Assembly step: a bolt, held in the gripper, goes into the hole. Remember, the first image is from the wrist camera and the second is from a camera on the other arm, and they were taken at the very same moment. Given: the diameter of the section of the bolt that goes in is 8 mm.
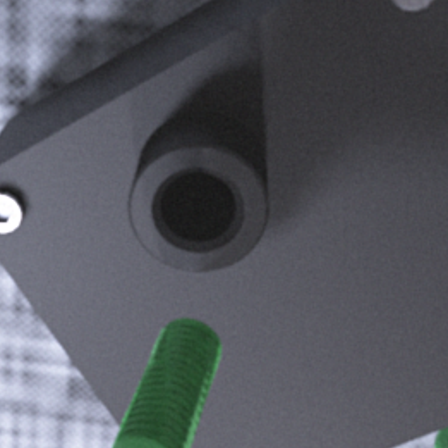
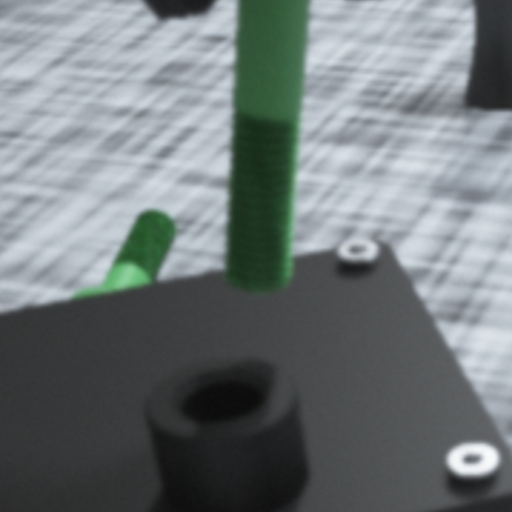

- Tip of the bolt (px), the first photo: (191, 342)
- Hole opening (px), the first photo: (197, 211)
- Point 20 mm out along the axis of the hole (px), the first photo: (188, 291)
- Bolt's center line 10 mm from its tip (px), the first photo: (171, 396)
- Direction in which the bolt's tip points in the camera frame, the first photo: [0.28, -0.53, 0.80]
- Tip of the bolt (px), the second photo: (256, 278)
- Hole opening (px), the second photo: (220, 395)
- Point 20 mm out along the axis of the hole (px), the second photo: (189, 236)
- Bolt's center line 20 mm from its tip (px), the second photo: (266, 114)
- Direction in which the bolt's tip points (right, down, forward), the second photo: [-0.16, 0.81, 0.56]
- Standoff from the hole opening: 7.0 mm
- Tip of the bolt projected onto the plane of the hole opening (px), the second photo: (265, 330)
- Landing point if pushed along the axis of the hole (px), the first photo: (194, 313)

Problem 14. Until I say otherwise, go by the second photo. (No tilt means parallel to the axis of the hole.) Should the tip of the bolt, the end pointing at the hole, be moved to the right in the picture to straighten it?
Yes

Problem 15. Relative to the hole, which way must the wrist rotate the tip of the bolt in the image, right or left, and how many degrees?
Right, 11.9 degrees

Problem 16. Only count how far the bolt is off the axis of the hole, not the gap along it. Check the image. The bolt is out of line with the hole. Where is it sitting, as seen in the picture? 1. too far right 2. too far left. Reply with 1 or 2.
1

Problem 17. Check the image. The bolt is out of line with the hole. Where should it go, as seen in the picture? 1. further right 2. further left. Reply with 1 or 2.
2

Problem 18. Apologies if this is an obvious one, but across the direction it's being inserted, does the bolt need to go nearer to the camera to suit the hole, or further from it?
nearer

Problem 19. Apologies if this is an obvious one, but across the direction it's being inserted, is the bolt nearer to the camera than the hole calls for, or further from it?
further

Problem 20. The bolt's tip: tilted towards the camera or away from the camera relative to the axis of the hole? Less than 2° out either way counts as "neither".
neither

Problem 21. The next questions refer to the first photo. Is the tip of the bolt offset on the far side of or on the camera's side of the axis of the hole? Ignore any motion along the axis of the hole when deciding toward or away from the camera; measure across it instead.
Far side

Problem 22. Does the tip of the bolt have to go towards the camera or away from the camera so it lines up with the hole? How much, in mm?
14.4 mm towards
